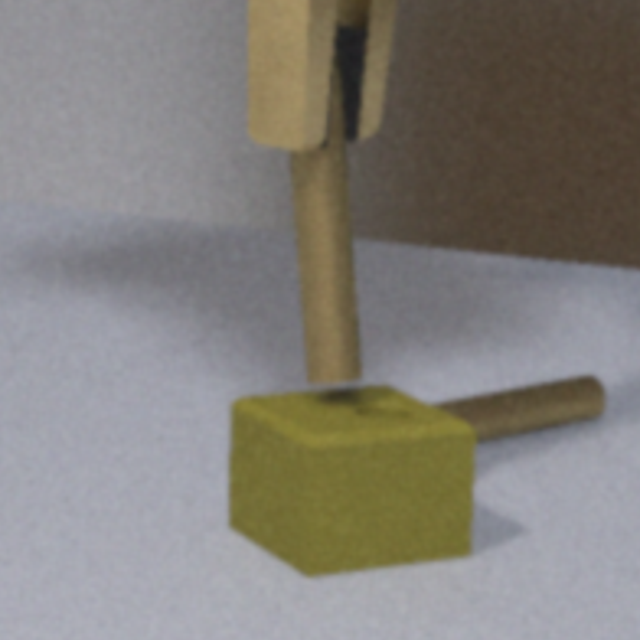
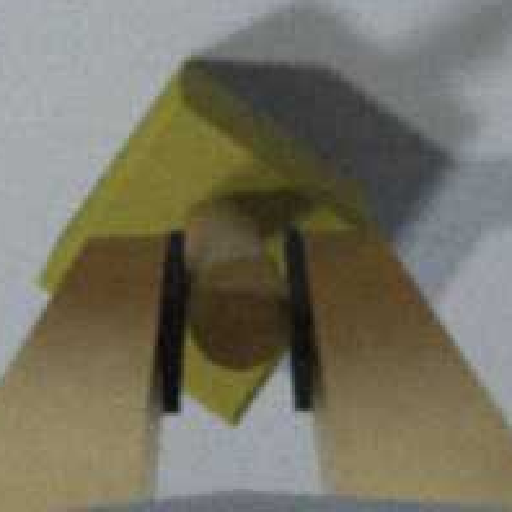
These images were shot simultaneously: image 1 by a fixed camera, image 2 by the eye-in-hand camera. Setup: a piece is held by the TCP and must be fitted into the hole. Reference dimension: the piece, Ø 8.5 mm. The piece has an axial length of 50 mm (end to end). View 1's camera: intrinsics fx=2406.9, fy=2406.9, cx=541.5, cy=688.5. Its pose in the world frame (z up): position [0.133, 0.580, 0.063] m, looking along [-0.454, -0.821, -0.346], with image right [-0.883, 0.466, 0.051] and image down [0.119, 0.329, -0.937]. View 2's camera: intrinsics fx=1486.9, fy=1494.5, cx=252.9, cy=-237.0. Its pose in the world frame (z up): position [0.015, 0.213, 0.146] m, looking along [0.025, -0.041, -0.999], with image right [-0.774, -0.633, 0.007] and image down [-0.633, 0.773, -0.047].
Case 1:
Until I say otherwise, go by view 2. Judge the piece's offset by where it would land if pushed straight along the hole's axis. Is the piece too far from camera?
No

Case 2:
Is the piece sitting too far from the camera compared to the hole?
No

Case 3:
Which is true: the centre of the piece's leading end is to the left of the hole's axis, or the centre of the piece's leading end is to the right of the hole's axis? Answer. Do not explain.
left

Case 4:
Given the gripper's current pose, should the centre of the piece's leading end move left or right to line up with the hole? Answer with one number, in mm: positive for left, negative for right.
-1

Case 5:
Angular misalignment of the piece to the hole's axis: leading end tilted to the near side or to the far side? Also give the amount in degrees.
far side, 8 deg

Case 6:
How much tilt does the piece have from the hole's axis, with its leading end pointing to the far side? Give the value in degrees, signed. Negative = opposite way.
8

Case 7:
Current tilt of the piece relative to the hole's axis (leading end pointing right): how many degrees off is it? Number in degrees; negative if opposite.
-3

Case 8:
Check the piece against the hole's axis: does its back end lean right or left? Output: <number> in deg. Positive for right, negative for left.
3
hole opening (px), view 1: [383, 410]
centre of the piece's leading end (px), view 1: [335, 380]
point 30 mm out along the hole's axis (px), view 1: [389, 211]
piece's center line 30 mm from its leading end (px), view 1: [319, 178]
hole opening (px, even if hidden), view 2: [221, 299]
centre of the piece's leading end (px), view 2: [215, 235]
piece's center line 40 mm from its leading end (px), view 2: [234, 293]
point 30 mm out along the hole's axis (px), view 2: [216, 399]
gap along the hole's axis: 4 mm
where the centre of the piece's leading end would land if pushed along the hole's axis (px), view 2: [215, 227]
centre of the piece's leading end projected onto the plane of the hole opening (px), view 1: [334, 403]

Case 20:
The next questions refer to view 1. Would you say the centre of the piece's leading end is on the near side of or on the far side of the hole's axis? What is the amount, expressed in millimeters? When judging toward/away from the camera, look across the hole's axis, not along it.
far side, 3 mm

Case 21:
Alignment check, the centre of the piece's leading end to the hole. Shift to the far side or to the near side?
near side

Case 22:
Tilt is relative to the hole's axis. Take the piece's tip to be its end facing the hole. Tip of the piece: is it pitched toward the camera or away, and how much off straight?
Toward, 7°

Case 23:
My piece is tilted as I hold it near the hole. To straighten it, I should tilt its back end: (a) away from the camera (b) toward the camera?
b
